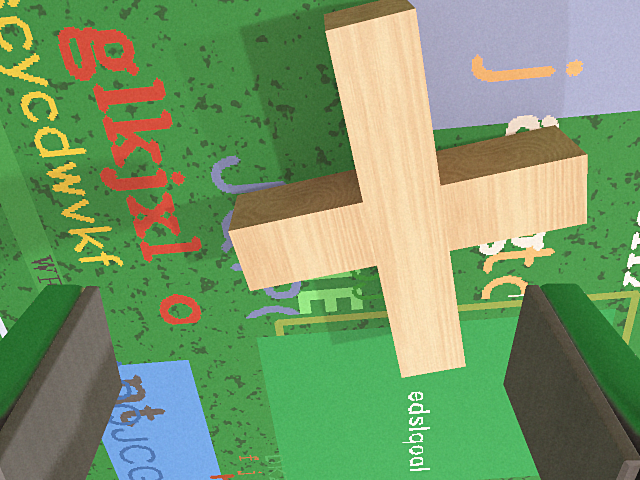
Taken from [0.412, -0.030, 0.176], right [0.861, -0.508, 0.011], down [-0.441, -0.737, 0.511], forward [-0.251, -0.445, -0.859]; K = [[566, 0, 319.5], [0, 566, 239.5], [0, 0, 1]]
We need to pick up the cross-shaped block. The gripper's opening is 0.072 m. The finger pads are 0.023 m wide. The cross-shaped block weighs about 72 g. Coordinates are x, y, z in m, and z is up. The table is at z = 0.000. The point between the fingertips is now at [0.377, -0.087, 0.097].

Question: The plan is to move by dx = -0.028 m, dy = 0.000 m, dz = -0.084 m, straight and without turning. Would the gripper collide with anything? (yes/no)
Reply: yes

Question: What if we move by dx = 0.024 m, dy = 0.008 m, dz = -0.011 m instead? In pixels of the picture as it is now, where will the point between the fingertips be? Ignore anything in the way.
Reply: [401, 211]

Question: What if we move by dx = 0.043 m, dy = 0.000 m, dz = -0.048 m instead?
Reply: [470, 128]
